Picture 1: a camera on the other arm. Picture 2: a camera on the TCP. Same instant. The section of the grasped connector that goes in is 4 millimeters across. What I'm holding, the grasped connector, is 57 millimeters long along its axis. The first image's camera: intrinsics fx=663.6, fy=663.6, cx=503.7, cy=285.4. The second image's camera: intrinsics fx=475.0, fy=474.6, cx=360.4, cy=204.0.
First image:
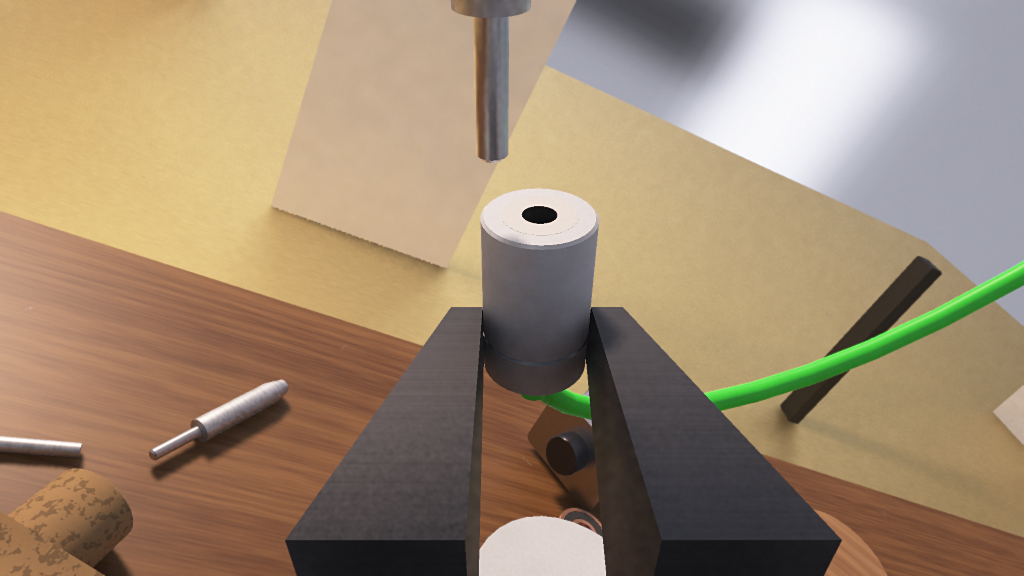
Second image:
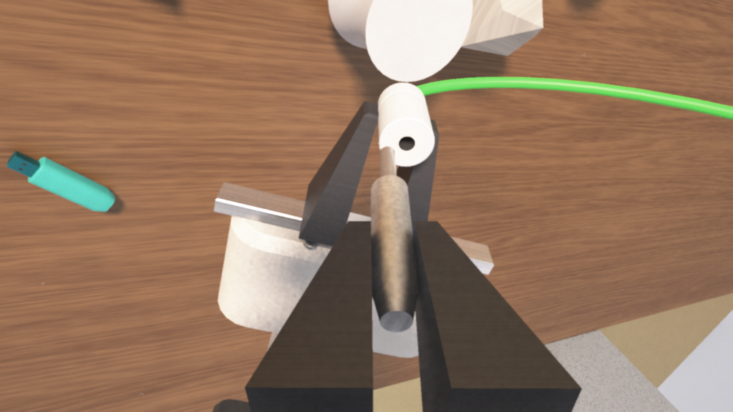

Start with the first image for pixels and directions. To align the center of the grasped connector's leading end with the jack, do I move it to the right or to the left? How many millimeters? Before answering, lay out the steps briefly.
Tip at (492, 157), jack at (539, 215)
Gap along the axis ≈ 8.1 mm
Pushed straight in, it lands at (493, 214)
Its miss has a component of 46.5 px to the left
Scale that way ≈ 7.57 px/mm
Offset = 46.5 / 7.57 = 6.1 mm
Answer: 6.1 mm right
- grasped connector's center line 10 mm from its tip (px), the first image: (491, 79)
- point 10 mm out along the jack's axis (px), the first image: (542, 144)
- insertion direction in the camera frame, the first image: [0.00, 0.81, 0.59]
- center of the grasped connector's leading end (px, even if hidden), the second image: (387, 151)
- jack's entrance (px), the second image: (406, 143)
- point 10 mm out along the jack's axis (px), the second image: (409, 161)
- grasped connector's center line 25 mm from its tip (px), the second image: (390, 208)
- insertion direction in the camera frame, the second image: [0.01, -0.58, 0.81]
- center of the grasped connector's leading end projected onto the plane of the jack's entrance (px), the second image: (386, 137)
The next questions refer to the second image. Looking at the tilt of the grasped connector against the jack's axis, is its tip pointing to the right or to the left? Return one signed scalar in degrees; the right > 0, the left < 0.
0
